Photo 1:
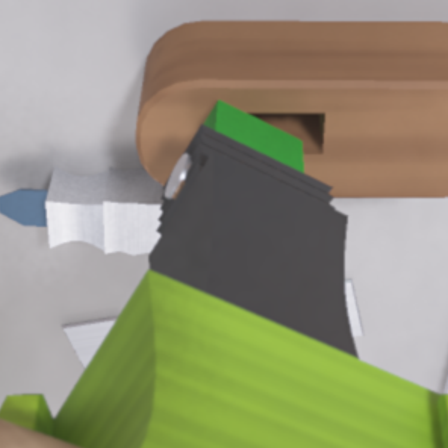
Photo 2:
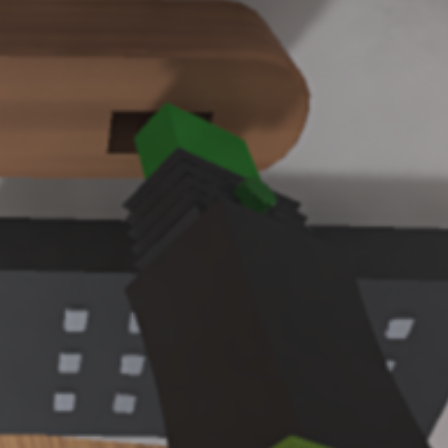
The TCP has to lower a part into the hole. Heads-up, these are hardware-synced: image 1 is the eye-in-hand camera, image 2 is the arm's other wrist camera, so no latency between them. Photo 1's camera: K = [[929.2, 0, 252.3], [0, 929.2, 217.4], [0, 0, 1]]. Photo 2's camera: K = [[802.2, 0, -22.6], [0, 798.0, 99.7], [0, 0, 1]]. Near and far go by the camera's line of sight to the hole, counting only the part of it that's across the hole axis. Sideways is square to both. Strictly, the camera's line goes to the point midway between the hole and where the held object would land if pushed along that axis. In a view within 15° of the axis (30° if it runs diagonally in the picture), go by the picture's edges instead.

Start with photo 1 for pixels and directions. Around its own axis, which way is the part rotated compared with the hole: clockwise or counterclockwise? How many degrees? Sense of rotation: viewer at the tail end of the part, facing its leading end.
clockwise, 29°

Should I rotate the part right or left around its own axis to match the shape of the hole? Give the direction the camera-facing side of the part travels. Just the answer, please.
left

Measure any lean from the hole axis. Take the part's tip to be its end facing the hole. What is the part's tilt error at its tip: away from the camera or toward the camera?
The tip is off by 6° away from the camera.

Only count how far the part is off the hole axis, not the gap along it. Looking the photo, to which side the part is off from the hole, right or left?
Left

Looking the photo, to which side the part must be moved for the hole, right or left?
Right

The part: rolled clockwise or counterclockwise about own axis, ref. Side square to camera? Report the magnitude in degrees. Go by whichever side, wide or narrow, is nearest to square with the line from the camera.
clockwise, 28°
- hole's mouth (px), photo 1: [275, 133]
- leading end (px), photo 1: [248, 137]
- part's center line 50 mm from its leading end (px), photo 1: [244, 364]
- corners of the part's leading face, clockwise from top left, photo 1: [219, 99], [299, 139], [276, 173], [197, 135]
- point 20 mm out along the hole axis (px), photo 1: [278, 218]
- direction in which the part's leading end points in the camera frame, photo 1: [0.01, -0.58, 0.82]
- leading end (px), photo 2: [188, 136]
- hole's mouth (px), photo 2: [159, 133]
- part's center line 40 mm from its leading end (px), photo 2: [267, 371]
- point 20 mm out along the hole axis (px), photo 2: [189, 219]
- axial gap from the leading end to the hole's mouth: 0.001 m
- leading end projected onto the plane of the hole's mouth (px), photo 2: [187, 133]
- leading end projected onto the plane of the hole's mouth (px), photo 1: [248, 134]
